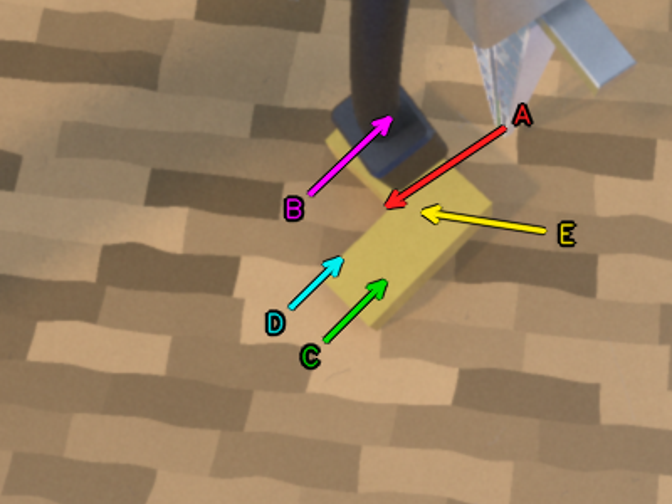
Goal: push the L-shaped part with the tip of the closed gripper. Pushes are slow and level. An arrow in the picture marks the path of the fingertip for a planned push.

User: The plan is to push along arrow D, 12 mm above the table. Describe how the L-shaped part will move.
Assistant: It slides along with almost no turn.
